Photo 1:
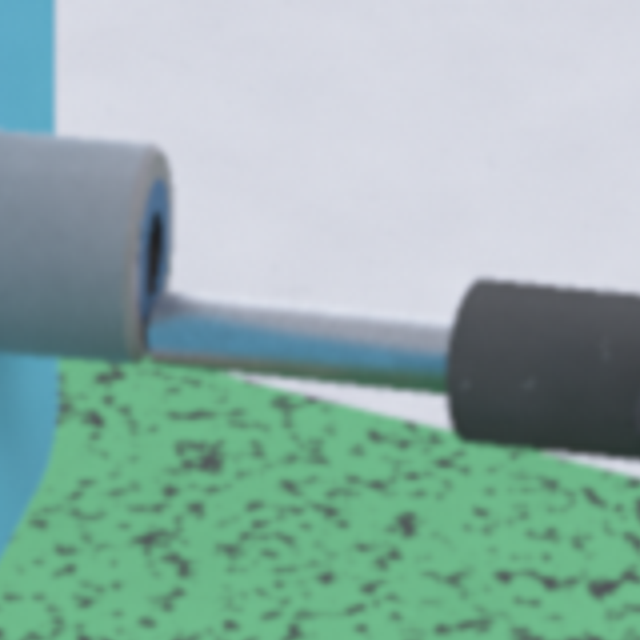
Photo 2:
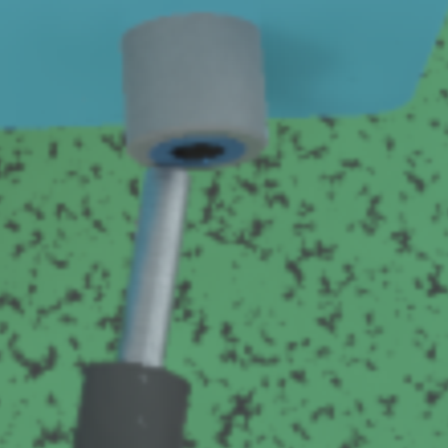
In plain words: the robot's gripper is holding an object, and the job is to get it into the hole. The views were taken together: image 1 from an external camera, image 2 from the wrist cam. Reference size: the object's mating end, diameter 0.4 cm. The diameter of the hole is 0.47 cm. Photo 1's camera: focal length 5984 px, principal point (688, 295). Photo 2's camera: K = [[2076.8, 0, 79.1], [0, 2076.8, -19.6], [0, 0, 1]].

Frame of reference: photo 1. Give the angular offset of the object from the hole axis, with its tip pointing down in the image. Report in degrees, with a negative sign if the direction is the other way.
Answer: -1

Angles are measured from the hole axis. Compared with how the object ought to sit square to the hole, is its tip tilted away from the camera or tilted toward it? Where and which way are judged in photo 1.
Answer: Away from the camera

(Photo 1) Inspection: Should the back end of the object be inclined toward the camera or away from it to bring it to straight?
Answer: The back end should be inclined 12° away from the camera.

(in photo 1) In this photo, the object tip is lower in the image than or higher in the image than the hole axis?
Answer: Lower

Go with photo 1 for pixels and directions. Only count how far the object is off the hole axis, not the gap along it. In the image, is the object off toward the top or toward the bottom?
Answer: Bottom

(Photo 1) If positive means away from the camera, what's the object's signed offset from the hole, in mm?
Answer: -1 mm

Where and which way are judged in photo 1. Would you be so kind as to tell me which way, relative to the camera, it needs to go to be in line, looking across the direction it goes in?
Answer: Away from the camera
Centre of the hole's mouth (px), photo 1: (153, 254)
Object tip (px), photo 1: (153, 327)
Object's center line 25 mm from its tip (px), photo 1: (602, 374)
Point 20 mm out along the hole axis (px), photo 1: (529, 284)
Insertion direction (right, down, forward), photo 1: [-0.99, -0.08, 0.10]
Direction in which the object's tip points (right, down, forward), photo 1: [-0.95, -0.09, 0.30]
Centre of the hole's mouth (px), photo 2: (197, 151)
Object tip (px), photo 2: (169, 169)
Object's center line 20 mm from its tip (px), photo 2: (134, 402)
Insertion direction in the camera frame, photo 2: [-0.04, -0.92, 0.39]
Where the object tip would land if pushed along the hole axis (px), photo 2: (169, 164)
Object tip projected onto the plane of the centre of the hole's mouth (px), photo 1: (145, 326)
